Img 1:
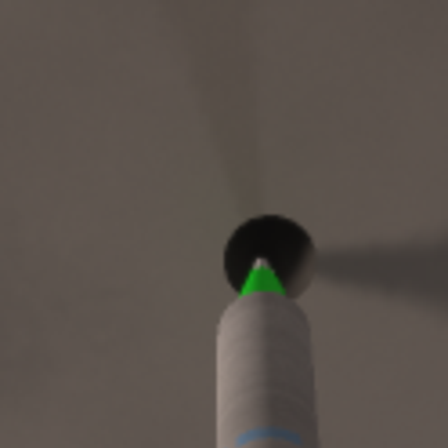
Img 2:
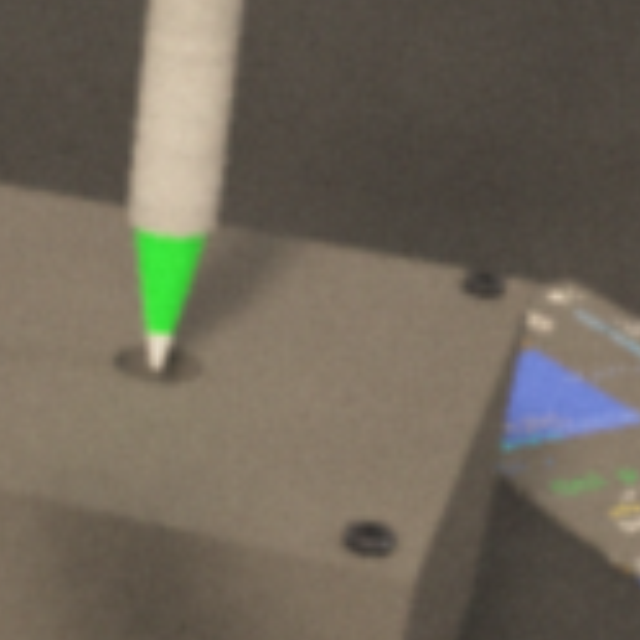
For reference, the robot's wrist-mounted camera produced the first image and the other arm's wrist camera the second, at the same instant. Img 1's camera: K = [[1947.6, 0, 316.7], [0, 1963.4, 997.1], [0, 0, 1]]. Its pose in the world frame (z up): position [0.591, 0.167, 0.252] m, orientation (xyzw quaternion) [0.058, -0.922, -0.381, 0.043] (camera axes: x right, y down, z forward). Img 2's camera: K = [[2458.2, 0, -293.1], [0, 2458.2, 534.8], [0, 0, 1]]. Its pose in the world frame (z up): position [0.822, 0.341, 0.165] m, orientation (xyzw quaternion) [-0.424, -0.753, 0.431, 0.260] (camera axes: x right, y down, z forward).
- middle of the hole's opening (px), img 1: (270, 261)
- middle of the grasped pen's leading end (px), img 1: (261, 262)
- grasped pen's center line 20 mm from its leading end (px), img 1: (264, 346)
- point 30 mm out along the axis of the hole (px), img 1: (275, 397)
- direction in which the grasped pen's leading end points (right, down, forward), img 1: [-0.04, -0.69, 0.72]
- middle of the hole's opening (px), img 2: (158, 364)
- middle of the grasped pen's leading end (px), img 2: (156, 365)
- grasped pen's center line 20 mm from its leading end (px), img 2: (174, 200)
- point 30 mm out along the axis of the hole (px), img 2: (190, 112)
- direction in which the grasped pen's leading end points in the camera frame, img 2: [-0.01, 0.87, 0.49]
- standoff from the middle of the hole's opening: 0.2 mm
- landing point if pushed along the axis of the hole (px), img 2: (155, 367)
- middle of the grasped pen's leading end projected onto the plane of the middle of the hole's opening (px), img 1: (261, 261)

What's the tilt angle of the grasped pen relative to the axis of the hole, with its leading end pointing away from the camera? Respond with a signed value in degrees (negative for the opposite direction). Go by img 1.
1

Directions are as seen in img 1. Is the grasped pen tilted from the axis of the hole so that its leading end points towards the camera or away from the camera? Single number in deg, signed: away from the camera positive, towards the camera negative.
1

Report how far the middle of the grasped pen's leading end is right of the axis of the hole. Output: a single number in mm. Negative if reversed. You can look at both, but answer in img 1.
-0.9

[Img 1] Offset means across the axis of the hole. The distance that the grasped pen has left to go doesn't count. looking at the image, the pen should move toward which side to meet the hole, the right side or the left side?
the right side

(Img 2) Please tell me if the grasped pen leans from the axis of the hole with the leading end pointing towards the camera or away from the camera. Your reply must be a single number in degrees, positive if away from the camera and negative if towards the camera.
0
